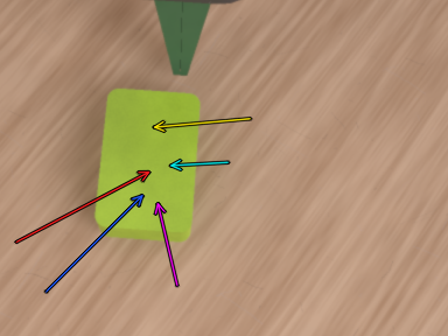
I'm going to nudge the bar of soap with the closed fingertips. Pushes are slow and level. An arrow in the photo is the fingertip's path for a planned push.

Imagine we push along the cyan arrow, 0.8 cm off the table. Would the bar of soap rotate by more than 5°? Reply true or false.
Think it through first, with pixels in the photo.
The push goes from (228, 162) to (171, 165).
In the photo, it goes mostly left.
The center of mass is at (149, 165).
The push's line passes through the center of mass.
Pushing left, through the center of mass, slides it with almost no turn.
Answer: false
